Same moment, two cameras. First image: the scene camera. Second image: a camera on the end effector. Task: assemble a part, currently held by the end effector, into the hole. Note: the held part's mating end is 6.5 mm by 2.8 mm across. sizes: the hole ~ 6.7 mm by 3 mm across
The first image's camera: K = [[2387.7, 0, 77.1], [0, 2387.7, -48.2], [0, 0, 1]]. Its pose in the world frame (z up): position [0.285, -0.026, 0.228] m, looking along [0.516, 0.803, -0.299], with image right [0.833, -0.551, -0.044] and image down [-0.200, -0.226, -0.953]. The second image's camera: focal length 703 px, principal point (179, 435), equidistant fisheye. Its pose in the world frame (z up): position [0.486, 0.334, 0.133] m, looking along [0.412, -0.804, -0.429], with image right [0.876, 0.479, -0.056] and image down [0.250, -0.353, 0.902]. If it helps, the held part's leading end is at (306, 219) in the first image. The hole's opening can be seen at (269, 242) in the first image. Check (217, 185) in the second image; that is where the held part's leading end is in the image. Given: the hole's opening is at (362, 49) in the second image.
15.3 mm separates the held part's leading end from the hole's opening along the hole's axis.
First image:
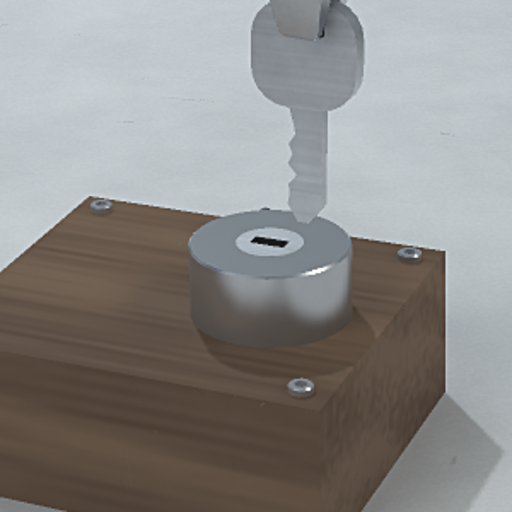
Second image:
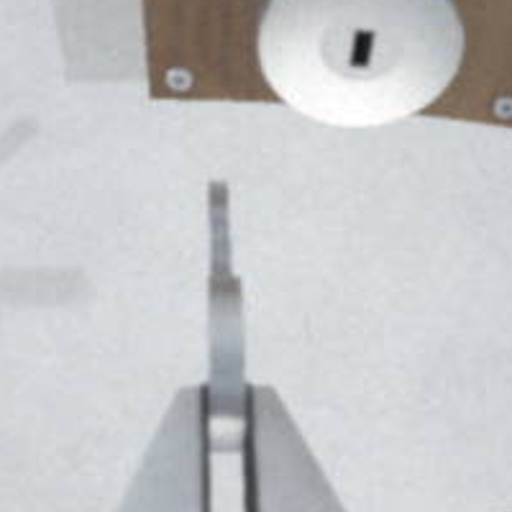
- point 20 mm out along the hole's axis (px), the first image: (267, 141)
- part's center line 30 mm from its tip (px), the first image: (307, 53)
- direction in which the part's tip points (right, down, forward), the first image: [0.02, 0.97, 0.25]
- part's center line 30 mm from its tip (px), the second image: (224, 364)
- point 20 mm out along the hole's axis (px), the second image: (381, 135)
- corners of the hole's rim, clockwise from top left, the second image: (354, 29), (375, 31), (368, 68), (348, 66)
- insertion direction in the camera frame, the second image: [0.06, -0.90, 0.43]
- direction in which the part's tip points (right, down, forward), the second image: [0.00, -0.90, 0.43]
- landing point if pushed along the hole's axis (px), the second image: (219, 119)
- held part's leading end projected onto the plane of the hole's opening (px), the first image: (307, 300)

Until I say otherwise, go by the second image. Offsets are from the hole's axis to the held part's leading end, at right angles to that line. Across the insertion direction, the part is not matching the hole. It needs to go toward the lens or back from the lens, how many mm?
Toward the lens, 12.1 mm.

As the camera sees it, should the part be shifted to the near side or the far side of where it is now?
the near side

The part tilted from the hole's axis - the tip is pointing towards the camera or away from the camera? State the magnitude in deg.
towards, 1°

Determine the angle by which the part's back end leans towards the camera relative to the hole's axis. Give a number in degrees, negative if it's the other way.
-1

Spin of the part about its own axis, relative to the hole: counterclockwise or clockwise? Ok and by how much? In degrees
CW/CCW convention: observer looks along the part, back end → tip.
0°

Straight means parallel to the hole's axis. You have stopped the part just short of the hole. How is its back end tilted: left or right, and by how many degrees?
Right, 3°

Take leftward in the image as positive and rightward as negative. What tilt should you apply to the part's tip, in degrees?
-3°

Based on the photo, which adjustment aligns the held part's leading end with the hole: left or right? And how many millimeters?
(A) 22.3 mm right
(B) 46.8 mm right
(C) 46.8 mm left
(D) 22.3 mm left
A

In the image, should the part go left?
No
